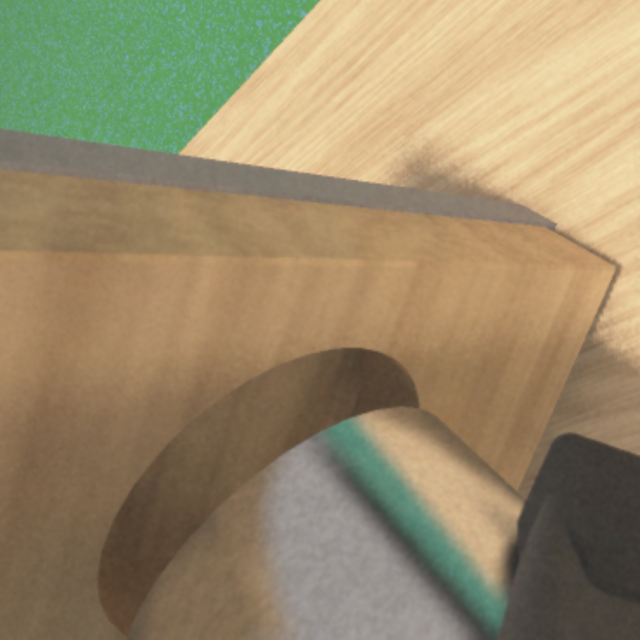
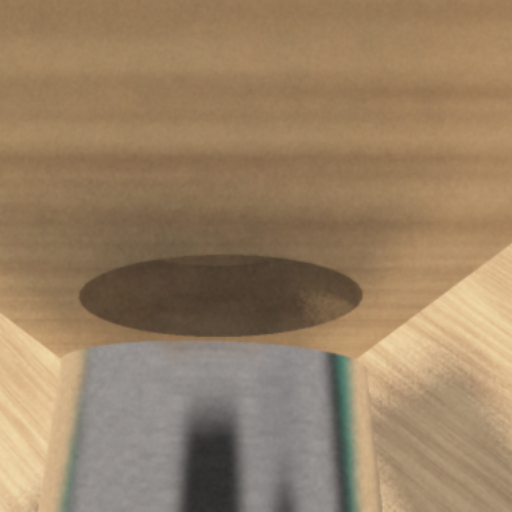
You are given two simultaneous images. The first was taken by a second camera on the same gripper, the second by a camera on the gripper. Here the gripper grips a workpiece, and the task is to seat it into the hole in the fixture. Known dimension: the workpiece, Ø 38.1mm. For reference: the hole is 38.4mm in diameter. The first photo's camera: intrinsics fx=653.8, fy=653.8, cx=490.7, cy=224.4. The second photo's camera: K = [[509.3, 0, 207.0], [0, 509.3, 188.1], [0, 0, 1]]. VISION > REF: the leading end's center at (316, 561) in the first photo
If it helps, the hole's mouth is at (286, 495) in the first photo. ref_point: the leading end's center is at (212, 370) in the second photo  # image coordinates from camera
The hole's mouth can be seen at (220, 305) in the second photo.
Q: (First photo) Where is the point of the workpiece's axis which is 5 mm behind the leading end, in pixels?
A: (343, 598)
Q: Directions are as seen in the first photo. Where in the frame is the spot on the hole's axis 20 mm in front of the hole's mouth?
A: (392, 632)
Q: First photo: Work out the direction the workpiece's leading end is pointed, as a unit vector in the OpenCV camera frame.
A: [-0.69, -0.44, 0.57]
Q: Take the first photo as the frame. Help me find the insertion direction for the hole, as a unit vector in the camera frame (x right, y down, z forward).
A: [-0.69, -0.41, 0.59]
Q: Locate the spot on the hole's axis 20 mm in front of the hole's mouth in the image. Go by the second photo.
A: (222, 470)
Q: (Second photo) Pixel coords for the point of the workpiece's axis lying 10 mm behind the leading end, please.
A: (211, 458)
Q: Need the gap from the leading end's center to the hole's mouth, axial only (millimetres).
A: 8.8
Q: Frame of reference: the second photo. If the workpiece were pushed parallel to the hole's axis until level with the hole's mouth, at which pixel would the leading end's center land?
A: (212, 303)
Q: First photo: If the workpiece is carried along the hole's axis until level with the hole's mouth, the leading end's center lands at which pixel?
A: (274, 505)
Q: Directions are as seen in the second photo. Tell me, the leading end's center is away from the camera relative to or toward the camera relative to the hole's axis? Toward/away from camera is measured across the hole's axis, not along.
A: toward
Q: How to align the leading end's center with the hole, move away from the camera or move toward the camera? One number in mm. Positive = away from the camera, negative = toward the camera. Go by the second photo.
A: 1.2
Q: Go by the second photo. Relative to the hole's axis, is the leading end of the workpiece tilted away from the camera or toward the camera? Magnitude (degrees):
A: 1.2 deg toward
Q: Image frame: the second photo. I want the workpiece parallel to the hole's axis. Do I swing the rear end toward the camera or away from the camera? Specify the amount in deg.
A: 1.2 deg toward
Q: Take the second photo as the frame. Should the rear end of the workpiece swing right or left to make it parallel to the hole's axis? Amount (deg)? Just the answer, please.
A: 1.6 deg right
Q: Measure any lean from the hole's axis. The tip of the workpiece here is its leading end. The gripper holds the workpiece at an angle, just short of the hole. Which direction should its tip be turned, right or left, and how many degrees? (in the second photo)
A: Left, 1.6 degrees
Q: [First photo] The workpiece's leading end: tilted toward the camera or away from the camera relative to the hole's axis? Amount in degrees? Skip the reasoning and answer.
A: 2.0 deg toward
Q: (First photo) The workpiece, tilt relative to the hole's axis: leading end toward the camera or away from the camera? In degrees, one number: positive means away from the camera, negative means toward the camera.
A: -2.0
